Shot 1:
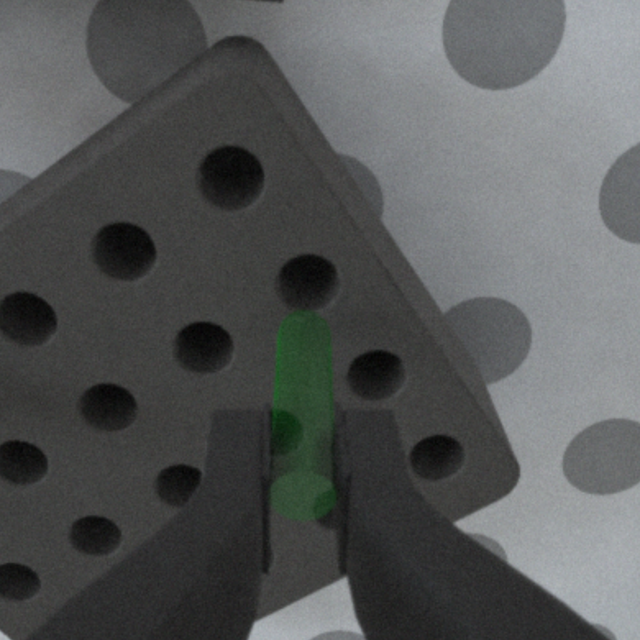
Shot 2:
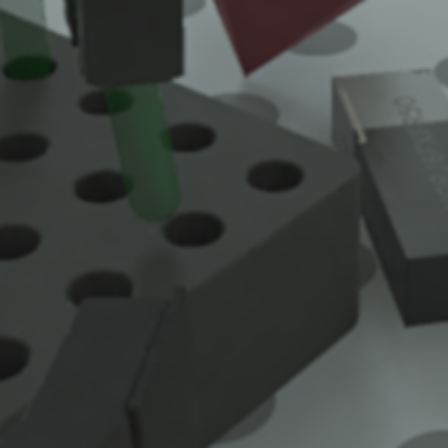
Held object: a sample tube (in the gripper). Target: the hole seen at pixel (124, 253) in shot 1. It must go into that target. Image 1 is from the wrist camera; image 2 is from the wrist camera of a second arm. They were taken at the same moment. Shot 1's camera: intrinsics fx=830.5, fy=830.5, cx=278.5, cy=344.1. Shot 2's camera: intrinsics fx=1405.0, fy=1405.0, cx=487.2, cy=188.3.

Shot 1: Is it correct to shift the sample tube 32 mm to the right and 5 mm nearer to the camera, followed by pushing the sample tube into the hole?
Not yet. That move goes the wrong way. Tilt the sample tube's tail end 6° nearer to the camera, pivoting on its leading end. Shift the sample tube 32 mm to the left and 5 mm nearer to the camera. Then push it straight in.
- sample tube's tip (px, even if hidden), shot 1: (304, 322)
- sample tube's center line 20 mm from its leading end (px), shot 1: (303, 394)
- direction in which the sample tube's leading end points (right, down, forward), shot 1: [0.03, -0.56, 0.83]
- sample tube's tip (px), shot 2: (159, 216)
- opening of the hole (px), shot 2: (187, 137)
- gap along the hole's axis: 3 mm
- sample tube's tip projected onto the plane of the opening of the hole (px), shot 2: (160, 232)
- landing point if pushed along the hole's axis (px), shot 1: (303, 314)
